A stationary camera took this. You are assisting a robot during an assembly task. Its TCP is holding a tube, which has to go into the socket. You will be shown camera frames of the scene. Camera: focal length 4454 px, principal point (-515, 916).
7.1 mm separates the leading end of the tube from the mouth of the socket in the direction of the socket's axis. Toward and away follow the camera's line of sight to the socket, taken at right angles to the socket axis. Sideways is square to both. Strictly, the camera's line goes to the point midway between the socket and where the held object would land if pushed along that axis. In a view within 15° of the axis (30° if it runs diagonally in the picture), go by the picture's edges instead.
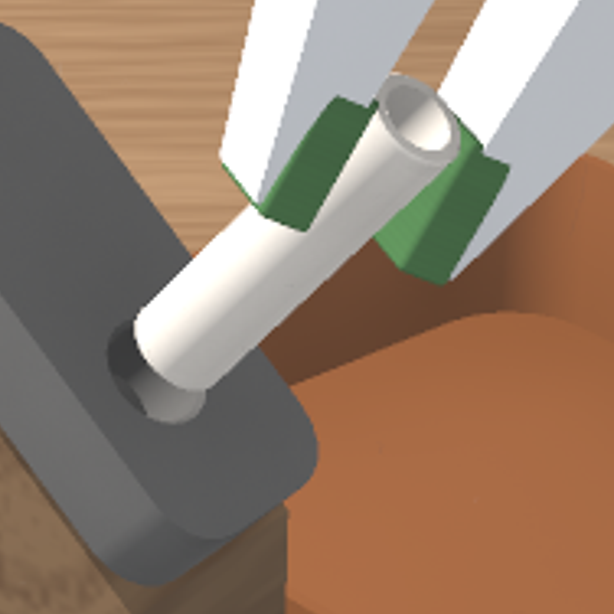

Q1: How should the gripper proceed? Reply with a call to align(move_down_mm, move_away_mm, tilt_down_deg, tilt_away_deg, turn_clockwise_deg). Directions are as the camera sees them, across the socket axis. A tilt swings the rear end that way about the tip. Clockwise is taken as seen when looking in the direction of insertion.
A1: align(0.7, 0.5, 3, -4, 0)
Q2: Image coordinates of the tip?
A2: (178, 346)
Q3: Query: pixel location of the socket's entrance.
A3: (156, 370)
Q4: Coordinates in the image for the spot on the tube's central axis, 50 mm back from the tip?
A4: (382, 151)
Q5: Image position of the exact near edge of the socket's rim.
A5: (127, 394)
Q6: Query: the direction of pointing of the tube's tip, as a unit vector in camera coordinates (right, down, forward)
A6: [-0.45, 0.45, 0.78]
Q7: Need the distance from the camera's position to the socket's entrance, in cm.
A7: 67.9 cm
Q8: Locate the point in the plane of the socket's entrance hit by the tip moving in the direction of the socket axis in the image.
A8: (151, 368)
